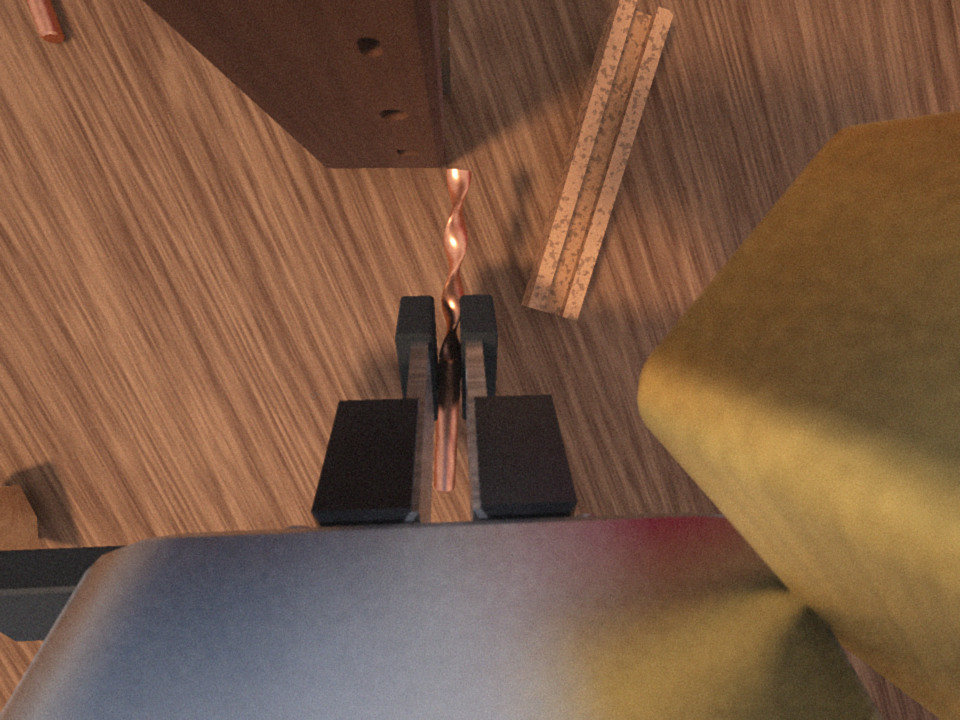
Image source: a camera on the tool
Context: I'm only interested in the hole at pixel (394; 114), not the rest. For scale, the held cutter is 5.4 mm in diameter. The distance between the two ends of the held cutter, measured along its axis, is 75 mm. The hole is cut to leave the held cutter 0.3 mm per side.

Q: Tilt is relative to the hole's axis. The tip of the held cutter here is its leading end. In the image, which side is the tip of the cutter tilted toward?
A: Right

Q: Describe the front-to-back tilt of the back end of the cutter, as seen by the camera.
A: Leaning away from the camera

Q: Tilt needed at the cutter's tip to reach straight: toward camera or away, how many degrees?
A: Away, 5.4°

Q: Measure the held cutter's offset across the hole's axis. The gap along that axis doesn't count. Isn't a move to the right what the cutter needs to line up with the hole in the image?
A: No

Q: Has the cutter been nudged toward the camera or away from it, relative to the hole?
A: Away from it

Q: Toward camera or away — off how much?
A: 2.7 mm away from the camera.
